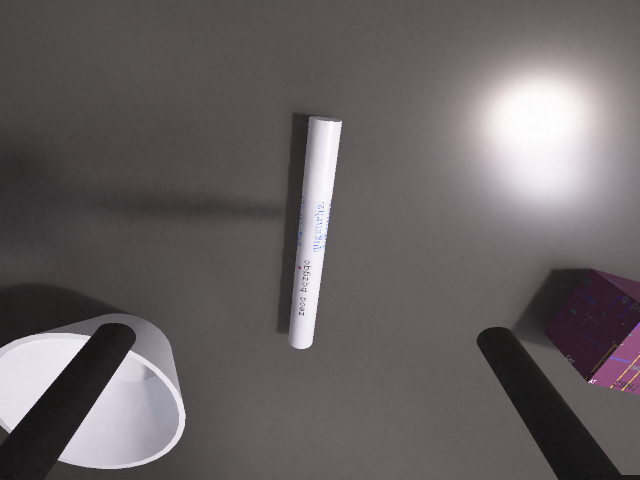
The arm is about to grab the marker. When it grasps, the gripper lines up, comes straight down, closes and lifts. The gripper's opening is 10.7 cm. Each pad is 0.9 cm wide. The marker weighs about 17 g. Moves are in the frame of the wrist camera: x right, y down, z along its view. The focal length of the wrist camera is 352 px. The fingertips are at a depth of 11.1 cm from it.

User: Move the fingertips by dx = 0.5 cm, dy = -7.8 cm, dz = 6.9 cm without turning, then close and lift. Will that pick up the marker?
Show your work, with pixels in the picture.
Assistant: Open fingertips: (217, 144) and (426, 149)
Their height above the table: 0.6 cm
Way in: clear.
The fingers overlap it by 1.0 cm from their tips.
Width at the pads: 1.5 cm
Once gripped, the pads press on it about 5° from head-on.
Weight: about 17 g
Center of mass: (311, 245), 5.6 cm horizontally from the middle of where it's gripped
The pads can hold that.
Answer: Yes.
